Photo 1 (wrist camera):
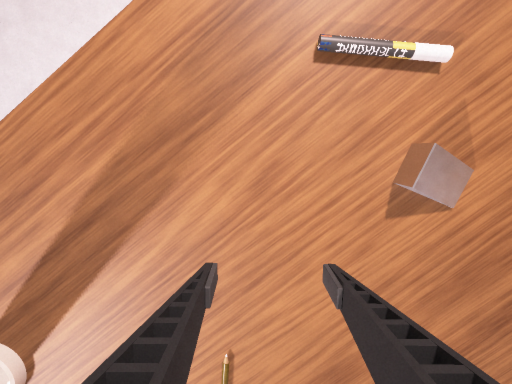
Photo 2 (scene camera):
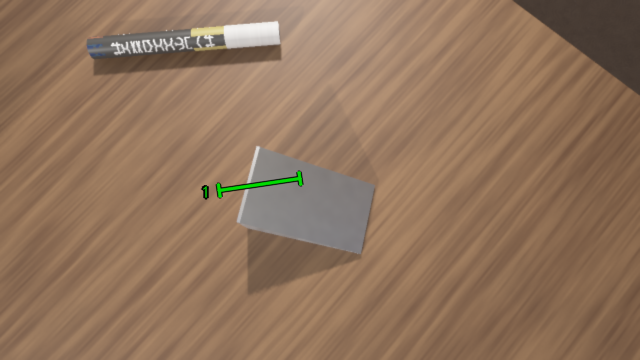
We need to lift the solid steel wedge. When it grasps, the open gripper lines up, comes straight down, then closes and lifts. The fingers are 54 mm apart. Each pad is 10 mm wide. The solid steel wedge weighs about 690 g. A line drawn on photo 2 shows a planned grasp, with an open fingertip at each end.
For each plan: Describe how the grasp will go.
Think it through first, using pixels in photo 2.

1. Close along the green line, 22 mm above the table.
Open fingertips: [219, 190] and [299, 178]
Way in: a finger hits the solid steel wedge at [299, 170].
Answer: A finger hits the solid steel wedge on the way in.
